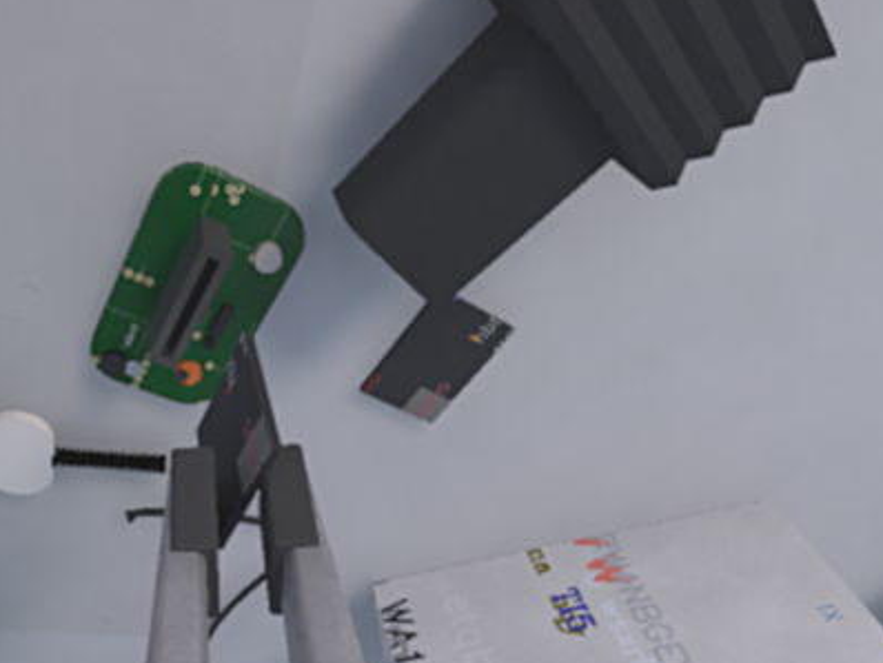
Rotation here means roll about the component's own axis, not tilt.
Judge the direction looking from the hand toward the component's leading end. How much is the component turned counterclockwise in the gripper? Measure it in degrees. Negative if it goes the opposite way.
-23
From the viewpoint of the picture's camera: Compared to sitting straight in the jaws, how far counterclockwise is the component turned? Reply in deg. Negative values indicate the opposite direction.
-23
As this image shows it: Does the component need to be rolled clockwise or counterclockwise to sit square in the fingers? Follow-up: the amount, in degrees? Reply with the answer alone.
Counterclockwise, 23 deg
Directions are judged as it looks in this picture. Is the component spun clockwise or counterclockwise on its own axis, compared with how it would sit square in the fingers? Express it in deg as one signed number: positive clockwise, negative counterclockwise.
+23
